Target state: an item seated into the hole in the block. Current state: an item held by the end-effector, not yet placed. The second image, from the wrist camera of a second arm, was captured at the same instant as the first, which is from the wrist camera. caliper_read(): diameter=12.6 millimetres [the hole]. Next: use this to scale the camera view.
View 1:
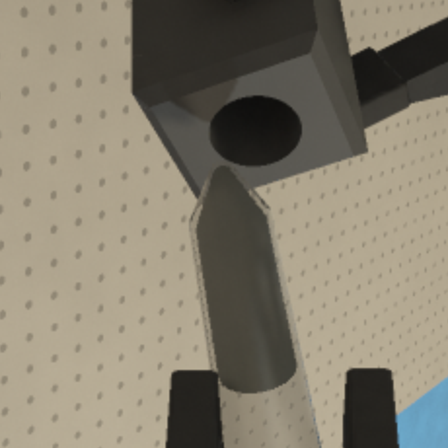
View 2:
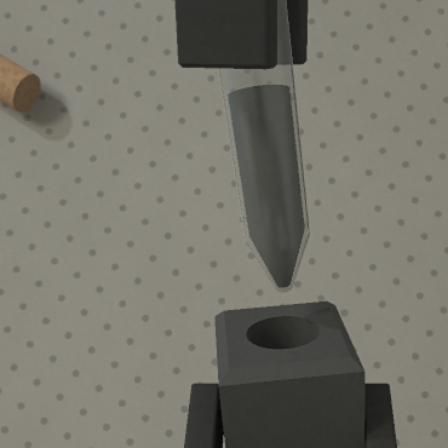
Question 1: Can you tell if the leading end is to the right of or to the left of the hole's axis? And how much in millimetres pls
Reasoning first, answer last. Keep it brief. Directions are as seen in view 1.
Leading end at (221, 167), hole at (255, 132)
Gap along the axis ≈ 5.8 mm
Pushed straight in, it lands at (219, 137)
Its miss has a component of 36.3 px to the left
Scale that way ≈ 7.39 px/mm
Offset = 36.3 / 7.39 = 4.9 mm
Answer: 4.9 mm left
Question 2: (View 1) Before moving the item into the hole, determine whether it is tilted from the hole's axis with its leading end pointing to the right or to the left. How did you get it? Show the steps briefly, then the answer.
Leading end at (221, 167)
30 mm back along its center line: (254, 352)
If it were straight, that would be at (233, 347)
The difference has a component of 20.5 px to the right
At about 8.62 px/mm, that's 20.5 / 8.62 = 2.4 mm
Its tail end leans asin(2.4 / 30) = 5° that way, so its leading end points to the left
Answer: Left
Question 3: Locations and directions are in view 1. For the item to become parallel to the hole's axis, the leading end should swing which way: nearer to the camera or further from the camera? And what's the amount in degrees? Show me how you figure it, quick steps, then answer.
If it were straight, the item would be seen about 43° from end-on
It's seen about 46° from end-on
Its tail end leans 46 - 43 = 3° further from the camera, so its leading end points nearer to the camera
Answer: 3° further
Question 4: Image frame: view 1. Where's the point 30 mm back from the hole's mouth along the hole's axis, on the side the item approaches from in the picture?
(271, 302)
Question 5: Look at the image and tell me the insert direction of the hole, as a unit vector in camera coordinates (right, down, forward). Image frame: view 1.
[-0.10, -0.78, 0.61]
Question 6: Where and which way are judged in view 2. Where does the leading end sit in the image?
(284, 288)
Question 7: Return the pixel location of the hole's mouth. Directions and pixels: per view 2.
(282, 331)
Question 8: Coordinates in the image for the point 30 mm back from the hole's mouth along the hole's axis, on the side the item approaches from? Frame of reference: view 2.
(272, 152)
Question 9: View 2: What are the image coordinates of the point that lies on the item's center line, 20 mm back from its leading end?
(269, 175)
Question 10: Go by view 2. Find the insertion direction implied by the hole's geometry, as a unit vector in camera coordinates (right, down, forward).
[0.05, 0.88, 0.47]
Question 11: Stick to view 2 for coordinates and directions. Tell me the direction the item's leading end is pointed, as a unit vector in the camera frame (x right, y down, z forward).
[0.11, 0.84, 0.52]
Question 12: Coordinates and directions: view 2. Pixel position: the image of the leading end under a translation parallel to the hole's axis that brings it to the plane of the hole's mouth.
(286, 319)
